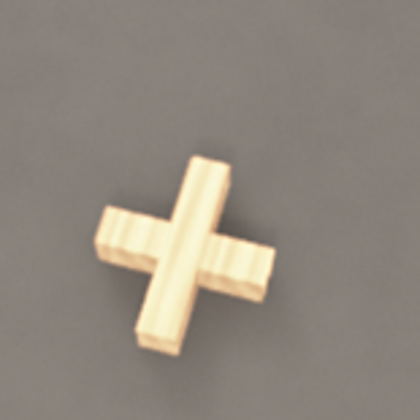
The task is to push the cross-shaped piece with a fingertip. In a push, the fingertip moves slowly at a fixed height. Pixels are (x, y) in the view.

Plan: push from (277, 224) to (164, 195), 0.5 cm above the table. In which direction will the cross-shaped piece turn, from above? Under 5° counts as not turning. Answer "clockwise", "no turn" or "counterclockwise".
counterclockwise

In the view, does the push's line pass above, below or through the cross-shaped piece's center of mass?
Above it

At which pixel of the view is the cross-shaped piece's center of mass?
(185, 254)
